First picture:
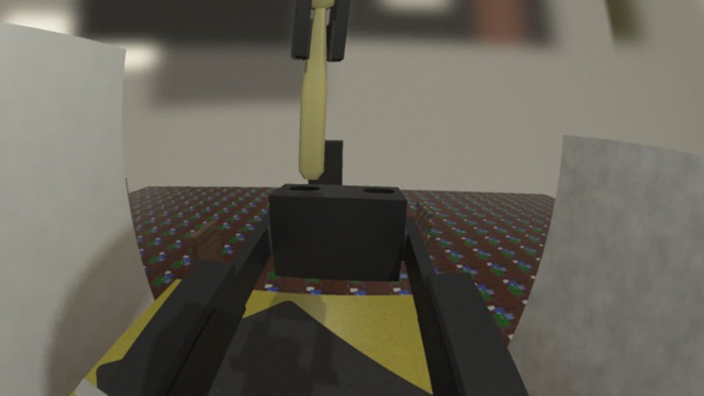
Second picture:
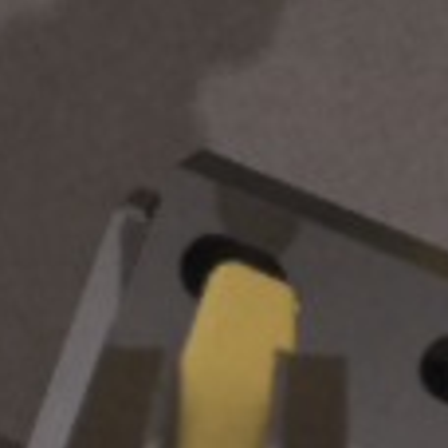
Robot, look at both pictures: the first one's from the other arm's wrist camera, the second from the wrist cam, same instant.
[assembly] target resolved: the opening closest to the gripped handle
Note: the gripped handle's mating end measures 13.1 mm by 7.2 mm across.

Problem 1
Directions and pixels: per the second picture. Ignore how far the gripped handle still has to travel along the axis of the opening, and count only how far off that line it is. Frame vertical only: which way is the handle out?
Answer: Toward the bottom

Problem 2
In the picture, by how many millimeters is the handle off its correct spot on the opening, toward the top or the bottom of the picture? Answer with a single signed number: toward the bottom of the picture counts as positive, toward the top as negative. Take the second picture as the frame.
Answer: +1.1 mm

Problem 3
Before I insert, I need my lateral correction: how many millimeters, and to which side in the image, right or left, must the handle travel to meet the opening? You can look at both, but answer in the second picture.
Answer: 3.3 mm, left

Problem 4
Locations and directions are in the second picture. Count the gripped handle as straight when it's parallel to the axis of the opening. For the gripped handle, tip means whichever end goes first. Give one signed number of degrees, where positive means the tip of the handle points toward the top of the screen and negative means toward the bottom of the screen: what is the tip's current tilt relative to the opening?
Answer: 4

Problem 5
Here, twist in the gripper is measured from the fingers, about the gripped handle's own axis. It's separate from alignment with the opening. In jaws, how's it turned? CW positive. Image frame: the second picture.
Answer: +22°

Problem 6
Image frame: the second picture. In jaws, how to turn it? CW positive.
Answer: -22°
